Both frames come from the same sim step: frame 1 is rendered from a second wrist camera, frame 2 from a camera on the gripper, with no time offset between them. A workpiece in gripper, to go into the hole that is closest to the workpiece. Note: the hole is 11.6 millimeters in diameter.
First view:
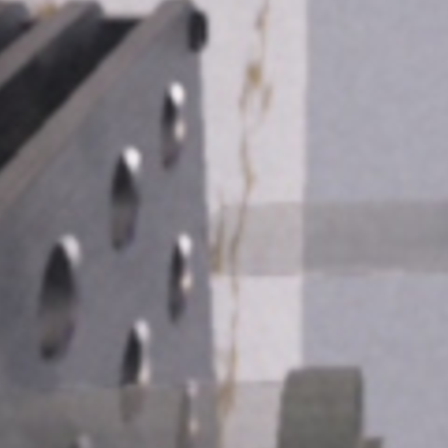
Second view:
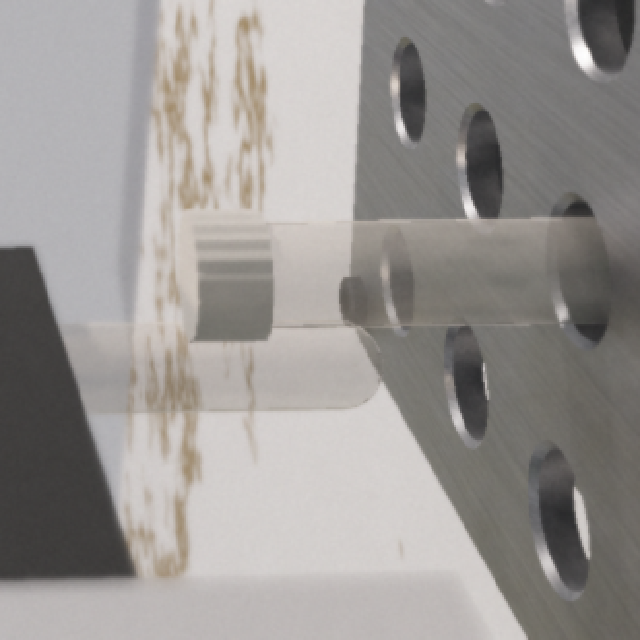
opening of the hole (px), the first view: (125, 200)
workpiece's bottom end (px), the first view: (201, 240)
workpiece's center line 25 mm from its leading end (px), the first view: (406, 236)
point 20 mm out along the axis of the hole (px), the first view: (287, 197)
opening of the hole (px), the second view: (464, 381)
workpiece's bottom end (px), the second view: (380, 363)
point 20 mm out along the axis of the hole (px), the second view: (272, 384)
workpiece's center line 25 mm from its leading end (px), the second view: (132, 367)
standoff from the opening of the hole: 10 mm
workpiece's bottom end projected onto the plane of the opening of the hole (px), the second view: (478, 362)
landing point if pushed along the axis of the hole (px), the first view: (119, 242)

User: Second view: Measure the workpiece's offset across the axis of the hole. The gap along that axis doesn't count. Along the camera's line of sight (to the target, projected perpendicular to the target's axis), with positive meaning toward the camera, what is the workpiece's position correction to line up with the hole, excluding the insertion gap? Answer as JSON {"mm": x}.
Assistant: {"mm": -5}

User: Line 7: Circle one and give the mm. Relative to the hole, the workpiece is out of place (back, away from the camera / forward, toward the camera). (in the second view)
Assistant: Forward, toward the camera, 5 mm

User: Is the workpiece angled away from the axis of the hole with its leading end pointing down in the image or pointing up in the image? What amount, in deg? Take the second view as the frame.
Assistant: 0°

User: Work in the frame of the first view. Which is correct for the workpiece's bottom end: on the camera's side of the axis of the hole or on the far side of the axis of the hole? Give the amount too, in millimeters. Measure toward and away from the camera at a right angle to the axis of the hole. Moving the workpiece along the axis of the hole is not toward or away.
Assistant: camera's side, 1 mm

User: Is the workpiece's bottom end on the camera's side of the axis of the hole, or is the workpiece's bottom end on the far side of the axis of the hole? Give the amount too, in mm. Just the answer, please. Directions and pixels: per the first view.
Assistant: camera's side, 1 mm

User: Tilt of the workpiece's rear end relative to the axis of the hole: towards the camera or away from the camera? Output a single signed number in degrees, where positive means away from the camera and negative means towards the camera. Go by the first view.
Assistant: 0
